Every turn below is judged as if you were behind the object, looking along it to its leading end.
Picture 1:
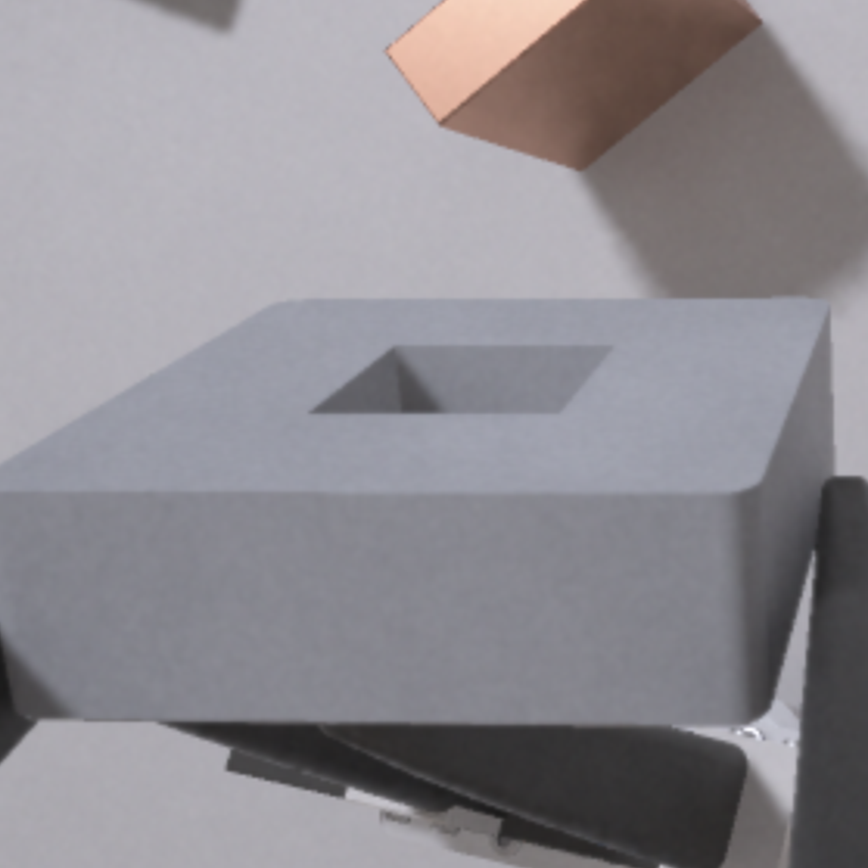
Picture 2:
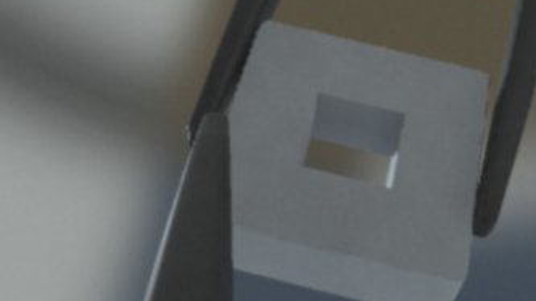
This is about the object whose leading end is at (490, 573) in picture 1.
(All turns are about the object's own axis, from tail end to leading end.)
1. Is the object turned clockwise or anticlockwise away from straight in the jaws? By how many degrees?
Clockwise, 4°
